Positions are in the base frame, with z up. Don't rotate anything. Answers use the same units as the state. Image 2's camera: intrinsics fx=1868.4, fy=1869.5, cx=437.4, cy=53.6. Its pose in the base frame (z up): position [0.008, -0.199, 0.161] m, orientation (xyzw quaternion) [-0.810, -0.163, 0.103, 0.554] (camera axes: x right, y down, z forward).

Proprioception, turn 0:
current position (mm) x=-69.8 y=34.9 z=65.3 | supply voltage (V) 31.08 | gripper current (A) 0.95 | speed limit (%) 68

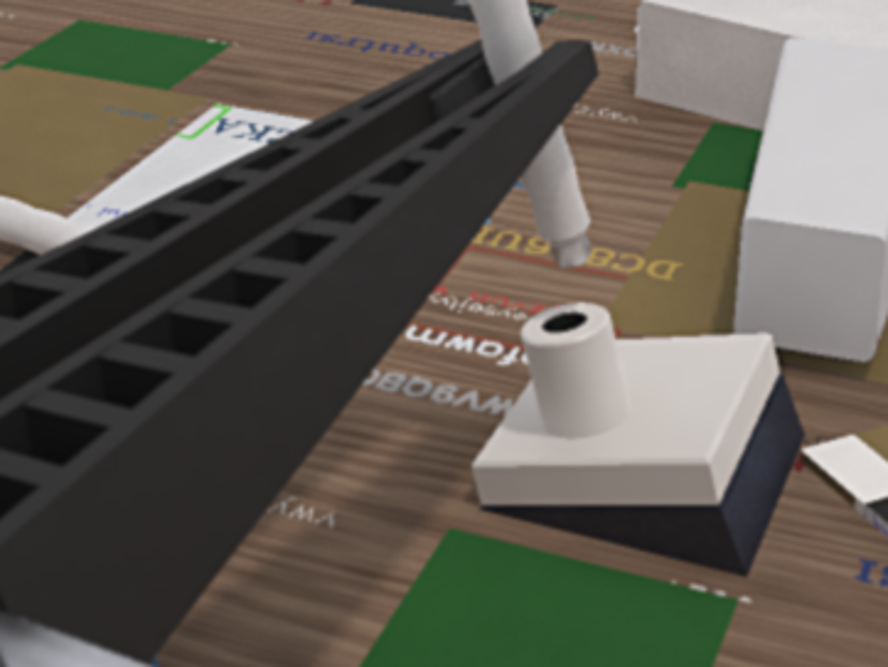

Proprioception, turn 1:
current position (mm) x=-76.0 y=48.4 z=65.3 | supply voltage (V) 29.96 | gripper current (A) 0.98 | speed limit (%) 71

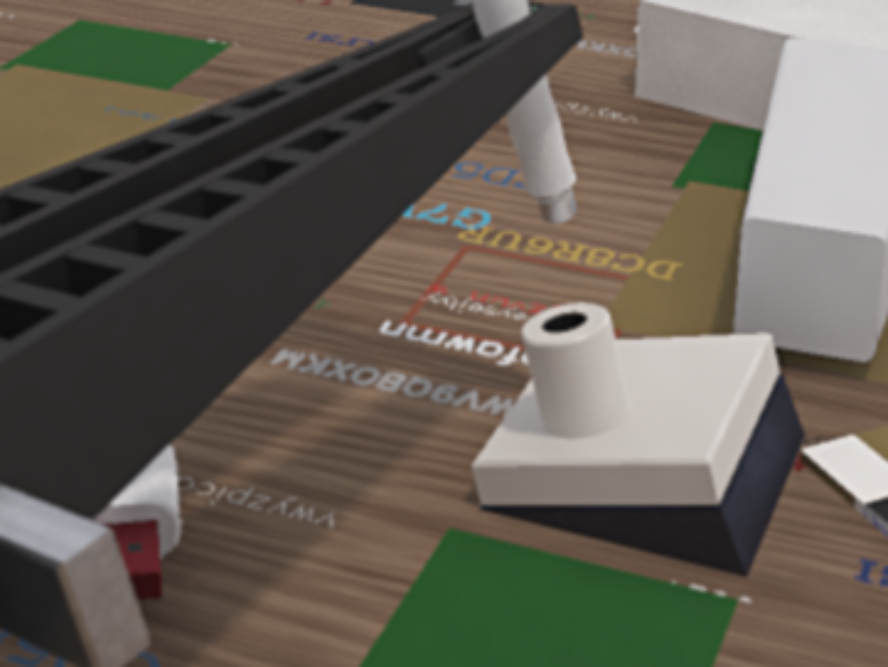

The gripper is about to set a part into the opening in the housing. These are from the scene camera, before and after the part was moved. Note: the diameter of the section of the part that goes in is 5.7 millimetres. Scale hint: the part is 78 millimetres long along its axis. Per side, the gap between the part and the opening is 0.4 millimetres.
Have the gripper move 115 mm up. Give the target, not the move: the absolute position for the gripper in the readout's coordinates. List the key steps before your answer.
Now at x=-76.0 y=48.4 z=65.3
Move by x=0.0 y=0.0 z=115.0
x: -76.0 + 0.0 = -76.0
y: 48.4 + 0.0 = 48.4
z: 65.3 + 115.0 = 180.3
Answer: x=-76.0 y=48.4 z=180.3
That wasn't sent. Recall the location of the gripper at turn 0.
x=-69.8 y=34.9 z=65.3
